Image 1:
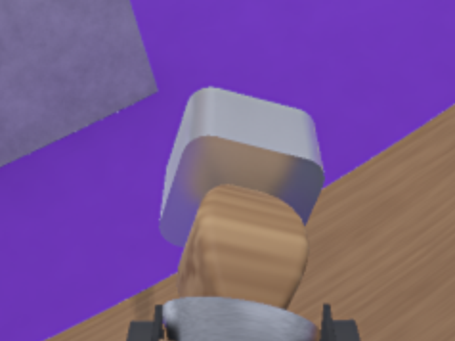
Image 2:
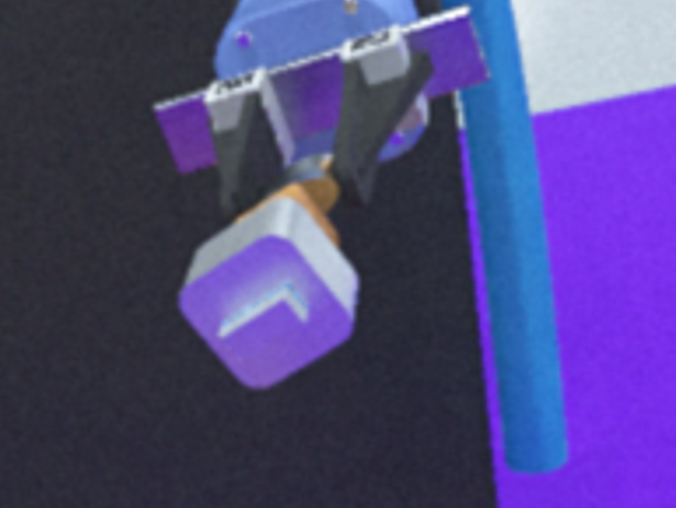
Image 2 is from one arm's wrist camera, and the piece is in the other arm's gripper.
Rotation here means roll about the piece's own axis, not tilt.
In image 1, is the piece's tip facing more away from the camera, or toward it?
away
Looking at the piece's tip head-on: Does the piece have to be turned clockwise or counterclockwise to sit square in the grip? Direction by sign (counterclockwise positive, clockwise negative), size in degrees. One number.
-16.9
